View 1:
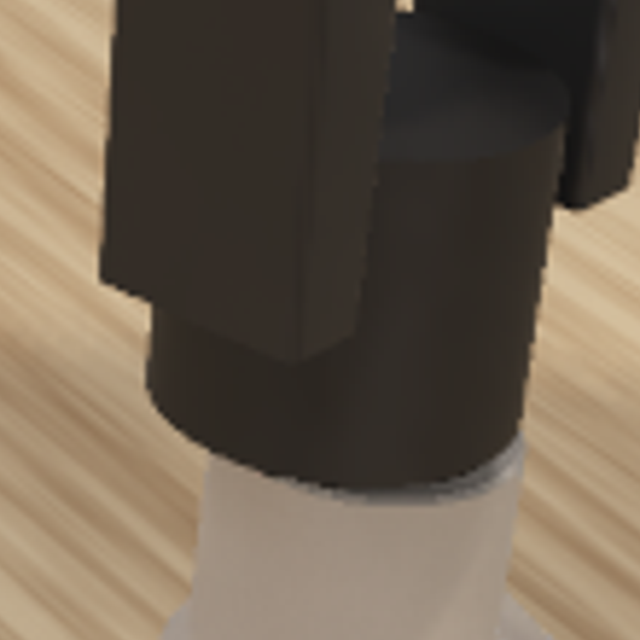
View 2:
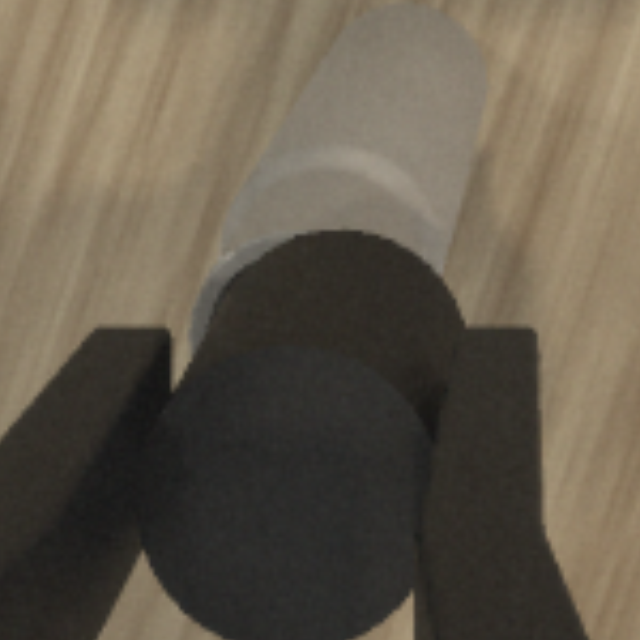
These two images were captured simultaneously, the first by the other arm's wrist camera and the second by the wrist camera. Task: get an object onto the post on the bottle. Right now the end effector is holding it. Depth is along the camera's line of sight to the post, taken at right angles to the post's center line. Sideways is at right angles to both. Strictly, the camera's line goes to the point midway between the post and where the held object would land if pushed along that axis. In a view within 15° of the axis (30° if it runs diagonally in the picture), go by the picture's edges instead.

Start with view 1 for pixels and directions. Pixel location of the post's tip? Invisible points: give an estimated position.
[370, 422]

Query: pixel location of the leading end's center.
[333, 397]

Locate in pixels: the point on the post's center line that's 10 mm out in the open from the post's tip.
[386, 299]

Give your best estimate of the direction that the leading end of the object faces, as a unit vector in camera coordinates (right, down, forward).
[-0.12, 0.89, 0.44]

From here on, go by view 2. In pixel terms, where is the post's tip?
[295, 339]

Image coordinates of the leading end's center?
[340, 357]

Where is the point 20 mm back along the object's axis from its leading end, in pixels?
[299, 469]

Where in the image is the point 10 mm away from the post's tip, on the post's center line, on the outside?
[273, 388]

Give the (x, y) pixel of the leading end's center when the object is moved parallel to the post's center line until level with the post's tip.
[347, 338]

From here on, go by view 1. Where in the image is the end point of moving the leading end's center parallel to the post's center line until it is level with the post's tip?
[327, 448]

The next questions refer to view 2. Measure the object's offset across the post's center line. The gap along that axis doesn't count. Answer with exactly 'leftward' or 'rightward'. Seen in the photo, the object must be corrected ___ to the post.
leftward

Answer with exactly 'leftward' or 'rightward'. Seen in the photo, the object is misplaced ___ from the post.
rightward

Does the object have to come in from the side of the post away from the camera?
No

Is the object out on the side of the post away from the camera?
No

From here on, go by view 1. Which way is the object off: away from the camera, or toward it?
toward

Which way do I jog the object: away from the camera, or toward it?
away
